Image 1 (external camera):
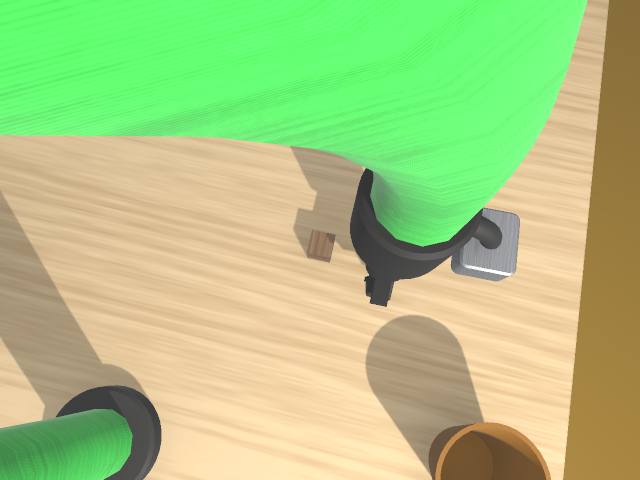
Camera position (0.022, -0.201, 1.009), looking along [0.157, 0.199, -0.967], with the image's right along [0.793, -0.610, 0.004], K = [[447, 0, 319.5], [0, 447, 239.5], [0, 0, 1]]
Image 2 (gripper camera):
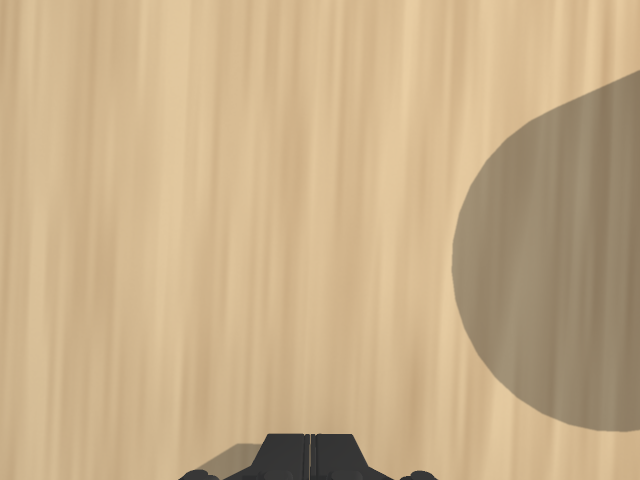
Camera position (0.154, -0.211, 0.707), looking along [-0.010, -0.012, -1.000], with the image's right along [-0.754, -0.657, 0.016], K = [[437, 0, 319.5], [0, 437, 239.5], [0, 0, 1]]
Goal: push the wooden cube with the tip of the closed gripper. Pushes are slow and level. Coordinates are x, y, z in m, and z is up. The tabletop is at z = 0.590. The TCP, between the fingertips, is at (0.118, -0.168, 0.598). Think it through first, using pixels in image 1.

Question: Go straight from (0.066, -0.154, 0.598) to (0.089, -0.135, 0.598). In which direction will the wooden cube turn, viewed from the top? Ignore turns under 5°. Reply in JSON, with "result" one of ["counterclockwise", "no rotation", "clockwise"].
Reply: Center of mass: (321, 246)
Path: (324, 285) to (331, 255)
Looking along the push, its line passes 0.011 m right of the center of mass.
Pushing on the right turns it counterclockwise.
Answer: {"result": "counterclockwise"}
